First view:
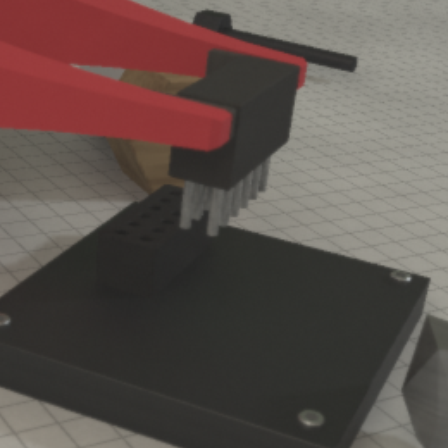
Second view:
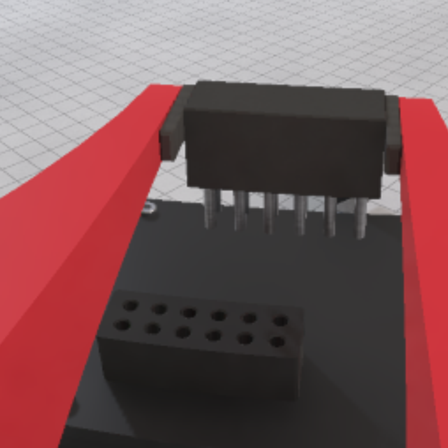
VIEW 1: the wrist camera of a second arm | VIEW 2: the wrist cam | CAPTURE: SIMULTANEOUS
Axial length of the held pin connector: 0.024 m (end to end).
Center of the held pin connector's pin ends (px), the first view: (224, 207)
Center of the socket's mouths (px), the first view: (161, 214)
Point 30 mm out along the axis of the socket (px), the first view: (177, 66)
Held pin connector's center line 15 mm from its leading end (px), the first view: (235, 128)
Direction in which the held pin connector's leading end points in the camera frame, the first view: [-0.09, 0.87, 0.48]
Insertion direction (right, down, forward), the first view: [-0.09, 0.87, 0.48]
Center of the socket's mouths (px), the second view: (201, 323)
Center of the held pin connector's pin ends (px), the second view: (285, 223)
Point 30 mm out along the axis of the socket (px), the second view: (191, 169)
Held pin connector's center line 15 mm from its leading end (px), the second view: (286, 148)
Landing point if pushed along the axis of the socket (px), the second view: (285, 267)
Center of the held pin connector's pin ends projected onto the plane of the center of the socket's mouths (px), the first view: (218, 256)
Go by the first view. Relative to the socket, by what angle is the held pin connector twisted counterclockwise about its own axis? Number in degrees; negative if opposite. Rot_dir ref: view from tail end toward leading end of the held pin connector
0.0
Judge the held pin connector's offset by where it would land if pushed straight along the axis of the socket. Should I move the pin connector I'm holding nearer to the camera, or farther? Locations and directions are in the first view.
I should move it farther.
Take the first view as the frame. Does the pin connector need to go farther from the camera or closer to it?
Farther from the camera, by 17.3 mm.
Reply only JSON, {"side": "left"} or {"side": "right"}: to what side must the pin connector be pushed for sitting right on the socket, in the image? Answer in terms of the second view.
{"side": "left"}
